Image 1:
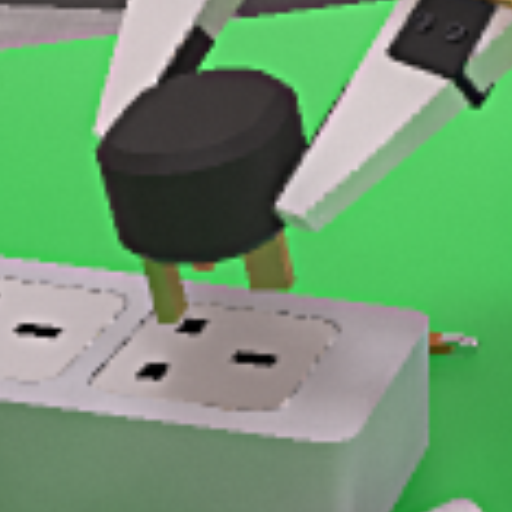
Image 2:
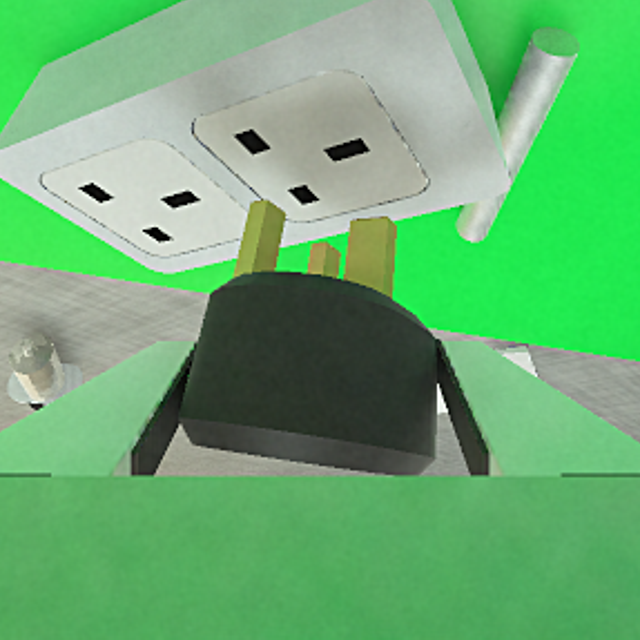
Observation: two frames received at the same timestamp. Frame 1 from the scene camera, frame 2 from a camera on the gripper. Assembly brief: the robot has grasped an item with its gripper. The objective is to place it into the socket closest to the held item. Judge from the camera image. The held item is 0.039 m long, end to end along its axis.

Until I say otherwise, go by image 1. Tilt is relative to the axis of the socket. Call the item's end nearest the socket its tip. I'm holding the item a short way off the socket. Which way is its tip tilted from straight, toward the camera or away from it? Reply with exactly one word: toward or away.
away

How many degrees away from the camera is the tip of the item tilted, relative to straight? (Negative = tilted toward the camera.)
2°

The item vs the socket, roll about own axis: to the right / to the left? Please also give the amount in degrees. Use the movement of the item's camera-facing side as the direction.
2 deg right

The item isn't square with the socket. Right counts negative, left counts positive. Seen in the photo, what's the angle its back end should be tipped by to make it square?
-10°

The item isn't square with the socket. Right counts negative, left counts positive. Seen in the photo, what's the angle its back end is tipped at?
10°

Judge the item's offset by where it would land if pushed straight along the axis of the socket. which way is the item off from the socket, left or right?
right

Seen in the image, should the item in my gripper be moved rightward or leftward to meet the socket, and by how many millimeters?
Leftward, 4.0 mm

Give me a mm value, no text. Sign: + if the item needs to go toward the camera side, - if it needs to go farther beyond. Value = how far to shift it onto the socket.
-3.9

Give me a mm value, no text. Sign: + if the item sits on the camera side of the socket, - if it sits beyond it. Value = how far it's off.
3.9
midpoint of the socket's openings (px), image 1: (218, 354)
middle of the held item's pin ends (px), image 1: (237, 289)
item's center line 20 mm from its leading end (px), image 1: (215, 198)
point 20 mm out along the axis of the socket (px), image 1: (215, 263)
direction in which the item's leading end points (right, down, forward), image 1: [0.09, 0.85, 0.51]
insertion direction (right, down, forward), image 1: [-0.08, 0.89, 0.45]
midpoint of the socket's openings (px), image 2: (316, 159)
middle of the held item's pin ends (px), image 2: (339, 224)
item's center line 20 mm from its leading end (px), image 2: (325, 331)
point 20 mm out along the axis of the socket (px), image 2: (310, 241)
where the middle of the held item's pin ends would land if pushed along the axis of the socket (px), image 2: (341, 159)
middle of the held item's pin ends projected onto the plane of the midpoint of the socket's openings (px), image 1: (239, 362)
